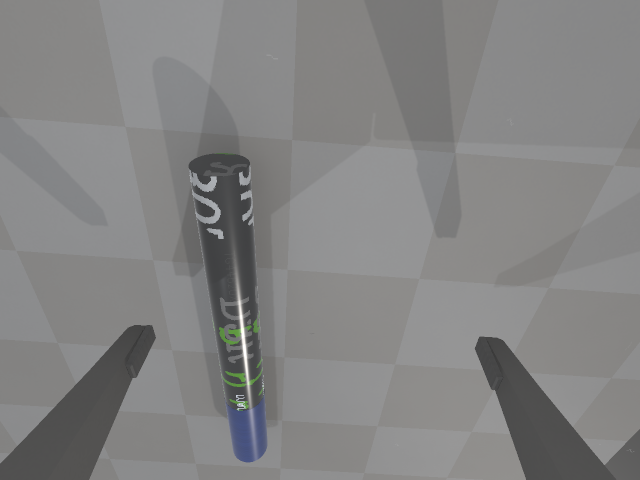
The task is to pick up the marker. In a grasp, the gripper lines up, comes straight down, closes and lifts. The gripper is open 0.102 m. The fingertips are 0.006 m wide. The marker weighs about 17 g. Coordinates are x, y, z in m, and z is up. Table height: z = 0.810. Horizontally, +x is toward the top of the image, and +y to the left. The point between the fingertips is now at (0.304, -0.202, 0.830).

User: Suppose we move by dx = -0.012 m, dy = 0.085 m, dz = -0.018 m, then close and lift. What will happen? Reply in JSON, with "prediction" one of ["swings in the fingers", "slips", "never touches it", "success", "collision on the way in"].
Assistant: {"prediction": "collision on the way in"}
